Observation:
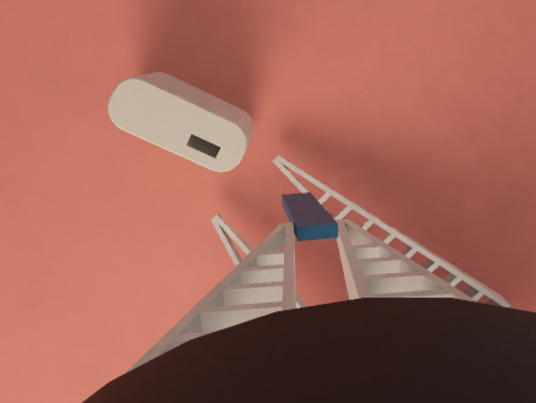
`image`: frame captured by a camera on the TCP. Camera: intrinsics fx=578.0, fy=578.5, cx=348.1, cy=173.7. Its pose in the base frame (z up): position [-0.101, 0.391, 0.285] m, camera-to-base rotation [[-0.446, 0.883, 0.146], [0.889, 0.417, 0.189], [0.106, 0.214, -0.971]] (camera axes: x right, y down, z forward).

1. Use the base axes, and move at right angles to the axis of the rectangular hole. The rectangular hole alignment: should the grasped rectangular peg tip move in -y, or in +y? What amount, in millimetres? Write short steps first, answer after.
Move right ≈ -37.1 mm, along [-0.45, 0.89, 0.00]
Move down in the image ≈ -21.3 mm, along [0.89, 0.45, 0.00]
y: -37.1 × 0.89 + -21.3 × 0.45 = -42.6 mm
So: 42.6 mm -y
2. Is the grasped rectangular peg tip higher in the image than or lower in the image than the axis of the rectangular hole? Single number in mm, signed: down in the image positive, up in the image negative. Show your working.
Tip at [296, 198], rectangular hole at [203, 146]
Gap along the axis ≈ 6.6 mm
Pushed straight in, it lands at [296, 194]
Its miss has a component of 50.2 px down in the image
Scale that way ≈ 2.36 px/mm
Offset = 50.2 / 2.36 = 21.3 mm
So: 21.3
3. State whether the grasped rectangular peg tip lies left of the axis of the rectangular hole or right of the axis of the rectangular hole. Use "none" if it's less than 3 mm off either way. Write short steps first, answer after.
Tip at [296, 198], rectangular hole at [203, 146]
Gap along the axis ≈ 6.6 mm
Pushed straight in, it lands at [296, 194]
Its miss has a component of 90.5 px right
Scale that way ≈ 2.44 px/mm
Offset = 90.5 / 2.44 = 37.1 mm
So: right
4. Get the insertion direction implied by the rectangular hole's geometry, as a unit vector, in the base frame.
[0.00, 0.00, -1.00]
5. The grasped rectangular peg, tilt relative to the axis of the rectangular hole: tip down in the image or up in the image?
down
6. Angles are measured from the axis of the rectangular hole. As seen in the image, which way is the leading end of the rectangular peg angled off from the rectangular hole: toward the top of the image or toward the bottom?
bottom
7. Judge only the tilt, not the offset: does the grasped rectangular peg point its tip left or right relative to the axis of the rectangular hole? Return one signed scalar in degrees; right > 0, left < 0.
-4
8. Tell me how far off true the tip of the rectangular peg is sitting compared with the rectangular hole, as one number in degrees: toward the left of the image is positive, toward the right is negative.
4°
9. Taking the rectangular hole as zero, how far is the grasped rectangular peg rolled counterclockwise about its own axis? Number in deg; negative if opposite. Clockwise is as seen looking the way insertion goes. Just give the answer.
29
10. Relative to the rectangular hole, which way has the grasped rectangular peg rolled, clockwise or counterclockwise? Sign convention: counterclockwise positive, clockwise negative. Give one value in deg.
29
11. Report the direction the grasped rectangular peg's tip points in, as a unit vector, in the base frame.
[0.14, 0.00, -0.99]
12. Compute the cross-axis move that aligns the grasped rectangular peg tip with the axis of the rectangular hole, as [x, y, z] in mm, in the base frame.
[-2.4, -42.7, 0.0]
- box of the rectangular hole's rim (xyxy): [186, 133, 220, 158]
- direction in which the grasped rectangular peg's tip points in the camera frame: [-0.17, -0.09, 0.98]
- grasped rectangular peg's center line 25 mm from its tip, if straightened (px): [297, 215]
